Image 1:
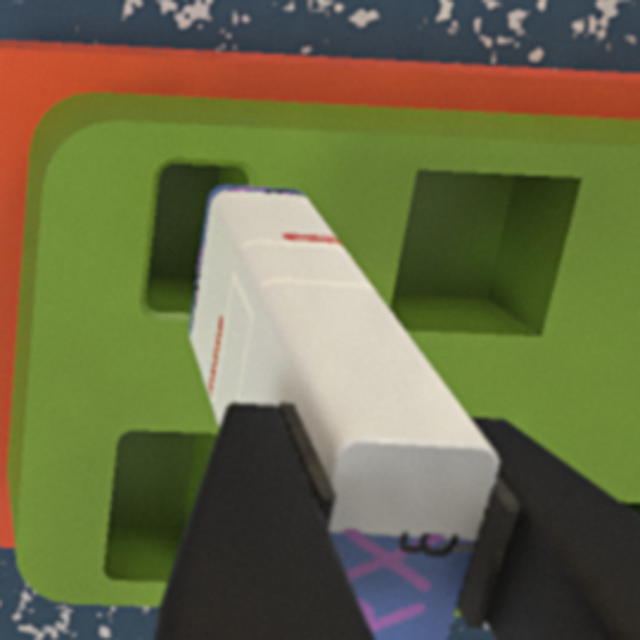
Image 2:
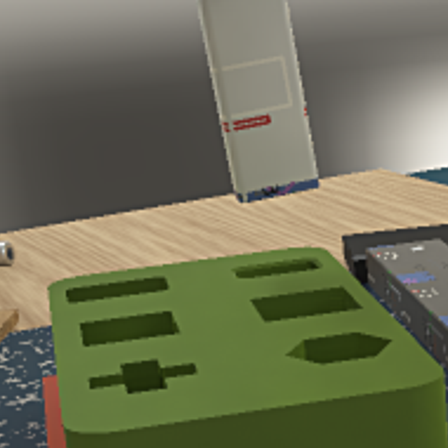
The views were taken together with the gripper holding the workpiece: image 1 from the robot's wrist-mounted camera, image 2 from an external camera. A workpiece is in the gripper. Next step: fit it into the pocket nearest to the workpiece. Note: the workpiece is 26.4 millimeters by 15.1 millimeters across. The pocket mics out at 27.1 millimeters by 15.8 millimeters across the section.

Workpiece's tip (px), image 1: [245, 268]
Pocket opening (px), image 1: [197, 242]
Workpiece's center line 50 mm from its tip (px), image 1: [317, 412]
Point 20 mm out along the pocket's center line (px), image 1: [221, 274]
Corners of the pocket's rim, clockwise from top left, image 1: [161, 163], [252, 168], [230, 317], [144, 313]
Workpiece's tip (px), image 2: [277, 193]
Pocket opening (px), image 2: [277, 268]
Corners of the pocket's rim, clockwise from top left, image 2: [233, 268], [312, 258], [321, 267], [240, 278]
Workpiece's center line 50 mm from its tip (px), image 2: [247, 31]
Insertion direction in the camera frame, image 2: [0.09, 0.91, 0.41]
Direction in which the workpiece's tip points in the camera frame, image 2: [0.17, 0.91, 0.37]
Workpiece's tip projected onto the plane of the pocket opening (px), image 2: [285, 268]
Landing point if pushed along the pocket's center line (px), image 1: [213, 230]
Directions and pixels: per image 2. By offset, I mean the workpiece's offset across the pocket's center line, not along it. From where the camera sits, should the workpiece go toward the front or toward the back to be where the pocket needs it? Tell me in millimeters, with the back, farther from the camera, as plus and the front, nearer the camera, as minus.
+2.1 mm
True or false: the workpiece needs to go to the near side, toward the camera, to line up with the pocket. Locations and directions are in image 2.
False
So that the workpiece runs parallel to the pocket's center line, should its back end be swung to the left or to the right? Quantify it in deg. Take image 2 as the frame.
Right, 5°
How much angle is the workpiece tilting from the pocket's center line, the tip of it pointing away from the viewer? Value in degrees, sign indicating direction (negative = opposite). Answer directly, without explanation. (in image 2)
-2
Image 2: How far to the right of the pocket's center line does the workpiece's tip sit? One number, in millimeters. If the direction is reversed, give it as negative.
+2.7
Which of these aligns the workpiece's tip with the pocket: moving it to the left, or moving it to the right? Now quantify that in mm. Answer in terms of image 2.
Left, 2.7 mm
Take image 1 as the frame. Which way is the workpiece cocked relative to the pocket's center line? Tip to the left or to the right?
Right
